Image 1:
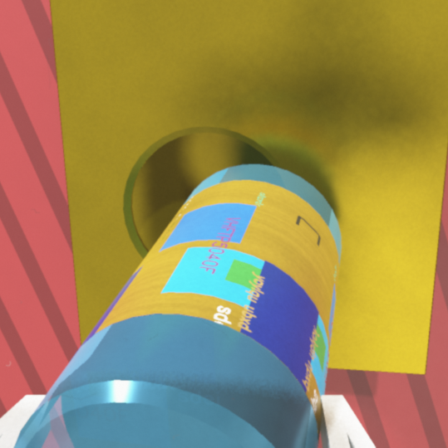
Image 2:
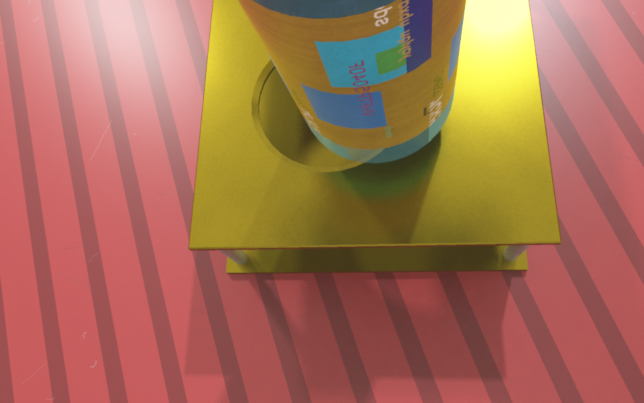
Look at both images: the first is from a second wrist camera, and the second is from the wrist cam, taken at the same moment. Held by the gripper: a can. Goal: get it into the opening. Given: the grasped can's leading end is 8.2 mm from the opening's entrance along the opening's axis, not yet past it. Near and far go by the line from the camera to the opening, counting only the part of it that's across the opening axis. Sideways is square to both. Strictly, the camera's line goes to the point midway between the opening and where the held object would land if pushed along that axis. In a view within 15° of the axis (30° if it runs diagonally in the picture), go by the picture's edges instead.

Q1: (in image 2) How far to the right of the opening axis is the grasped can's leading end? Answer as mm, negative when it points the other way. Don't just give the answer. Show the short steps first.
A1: Leading end at [376, 93], opening at [328, 98]
Gap along the axis ≈ 8.2 mm
Pushed straight in, it lands at [377, 107]
Its miss has a component of 47.4 px right
Scale that way ≈ 3.11 px/mm
Offset = 47.4 / 3.11 = 15.2 mm
=> 15.2
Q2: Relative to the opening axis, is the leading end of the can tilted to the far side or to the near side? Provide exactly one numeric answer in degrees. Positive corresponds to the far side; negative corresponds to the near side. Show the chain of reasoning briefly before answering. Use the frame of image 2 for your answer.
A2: Leading end at [376, 93]
30 mm back along its center line: [366, 40]
If it were straight, that would be at [373, 31]
The difference has a component of 7.7 px to the near side
At about 3.38 px/mm, that's 7.7 / 3.38 = 2.3 mm
Its back end leans asin(2.3 / 30) = 4° that way, so its leading end points to the far side
=> 4
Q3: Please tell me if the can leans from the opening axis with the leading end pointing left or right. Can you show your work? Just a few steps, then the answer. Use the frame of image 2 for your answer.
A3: Leading end at [376, 93]
30 mm back along its center line: [366, 40]
If it were straight, that would be at [373, 31]
The difference has a component of 8.3 px left
At about 4.05 px/mm, that's 8.3 / 4.05 = 2.0 mm
Its back end leans asin(2.0 / 30) = 4° that way, so its leading end points right
=> right
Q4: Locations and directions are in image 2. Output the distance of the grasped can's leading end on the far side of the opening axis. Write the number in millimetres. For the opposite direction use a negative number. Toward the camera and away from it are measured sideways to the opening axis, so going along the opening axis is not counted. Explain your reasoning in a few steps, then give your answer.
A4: Image 2: leading end at [376, 93], opening at [328, 98]
Image 1: leading end at [259, 238], opening at [209, 213]
Let g be the gap along the axis, d the offset away from image 2's camera, and s the offset to the right in image 2
s ≈ 15.2 mm
In image 2 it looks -2.0 mm out along the axis: 0.51 g + 0.86 d - 0.07 s = -2.0
In image 1 it looks -0.9 mm out along the axis: 0.37 g - 0.75 d - 0.55 s = -0.9
Solving: g = 8.2 mm, d = -5.9 mm
=> -5.9
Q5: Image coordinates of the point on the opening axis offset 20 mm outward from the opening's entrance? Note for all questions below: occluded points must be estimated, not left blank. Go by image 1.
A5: [194, 238]
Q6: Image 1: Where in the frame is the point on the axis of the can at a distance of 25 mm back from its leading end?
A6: [242, 283]
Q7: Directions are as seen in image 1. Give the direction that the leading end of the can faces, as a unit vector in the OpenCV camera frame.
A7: [0.17, -0.38, 0.91]
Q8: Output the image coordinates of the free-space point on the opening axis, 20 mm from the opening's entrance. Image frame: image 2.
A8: [320, 63]
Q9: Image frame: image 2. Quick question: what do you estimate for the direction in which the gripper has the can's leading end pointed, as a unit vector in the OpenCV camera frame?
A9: [0.19, 0.23, 0.95]
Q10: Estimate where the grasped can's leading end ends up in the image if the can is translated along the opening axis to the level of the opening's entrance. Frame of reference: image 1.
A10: [262, 228]
